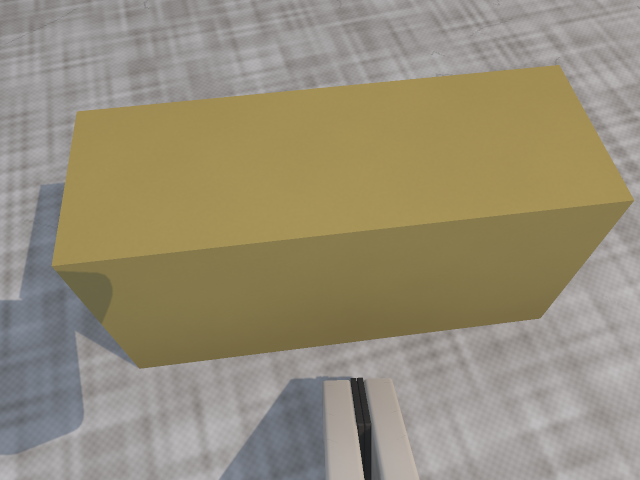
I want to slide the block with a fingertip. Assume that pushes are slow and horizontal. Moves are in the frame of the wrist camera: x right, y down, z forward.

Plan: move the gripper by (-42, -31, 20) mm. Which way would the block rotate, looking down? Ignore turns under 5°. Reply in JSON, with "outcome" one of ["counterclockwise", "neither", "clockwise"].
{"outcome": "clockwise"}

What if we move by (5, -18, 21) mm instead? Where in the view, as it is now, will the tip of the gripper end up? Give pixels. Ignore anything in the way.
(367, 322)

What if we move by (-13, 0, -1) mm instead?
(307, 406)
